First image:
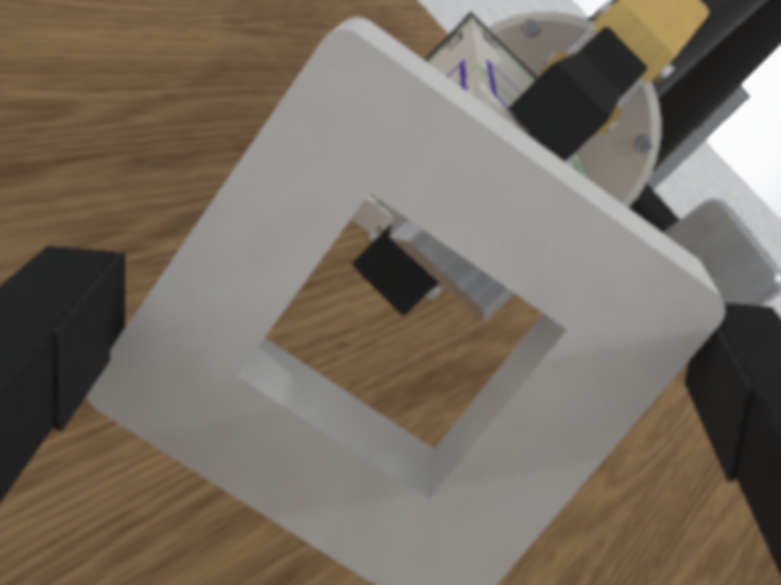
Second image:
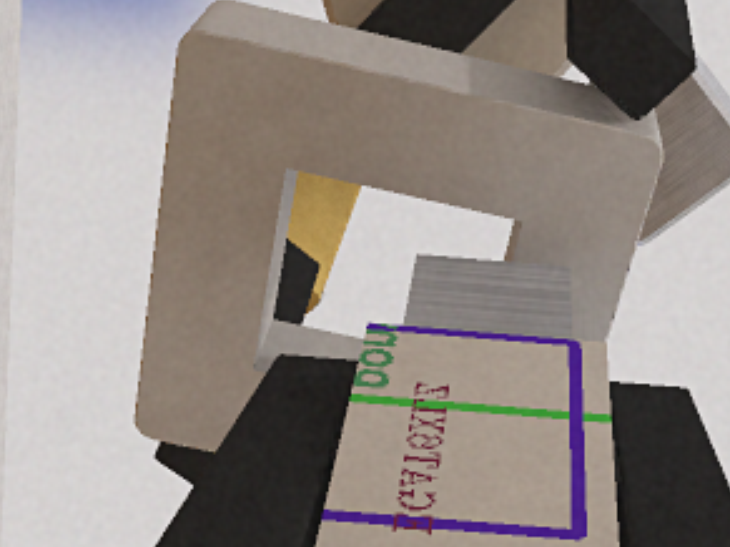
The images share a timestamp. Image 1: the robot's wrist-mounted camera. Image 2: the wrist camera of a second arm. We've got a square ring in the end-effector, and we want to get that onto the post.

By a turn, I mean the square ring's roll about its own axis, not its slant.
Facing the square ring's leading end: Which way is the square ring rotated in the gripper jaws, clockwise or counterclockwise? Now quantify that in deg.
31° counterclockwise
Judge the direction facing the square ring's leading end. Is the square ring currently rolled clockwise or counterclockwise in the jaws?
counterclockwise
